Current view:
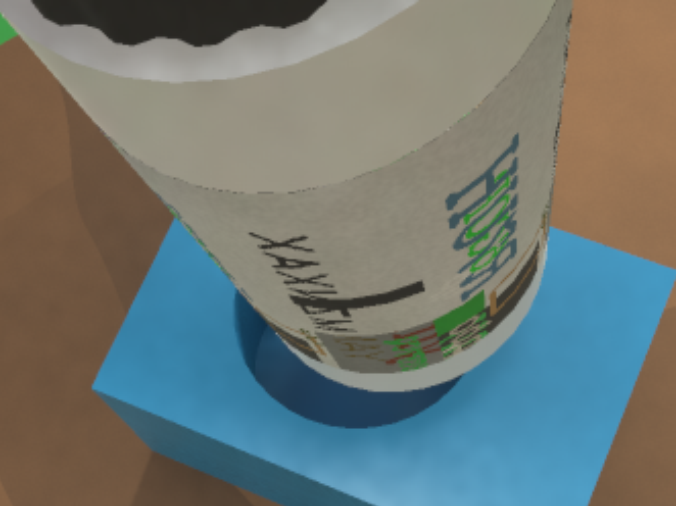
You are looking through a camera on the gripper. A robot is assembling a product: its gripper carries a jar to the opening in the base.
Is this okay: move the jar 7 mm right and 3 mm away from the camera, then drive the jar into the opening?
No. That move goes the wrong way. Swing the jar's rear end 9 degrees right and 4 degrees away from the camera, pivoting on its leading end. Shift the jar 7 mm left and 3 mm away from the camera. Then guide it straight in.
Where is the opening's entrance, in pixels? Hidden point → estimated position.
(357,307)
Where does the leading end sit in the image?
(398,256)
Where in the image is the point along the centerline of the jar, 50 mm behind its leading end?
(346,94)
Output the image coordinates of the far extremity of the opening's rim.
(363,193)
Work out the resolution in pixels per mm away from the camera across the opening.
4.5
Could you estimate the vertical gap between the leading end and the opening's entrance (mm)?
29 mm
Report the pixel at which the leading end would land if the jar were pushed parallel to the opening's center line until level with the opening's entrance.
(392,319)
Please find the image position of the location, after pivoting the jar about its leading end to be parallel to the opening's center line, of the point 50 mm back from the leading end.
(417,62)
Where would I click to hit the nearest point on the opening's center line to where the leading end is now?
(357,242)
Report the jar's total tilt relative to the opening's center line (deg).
10 degrees
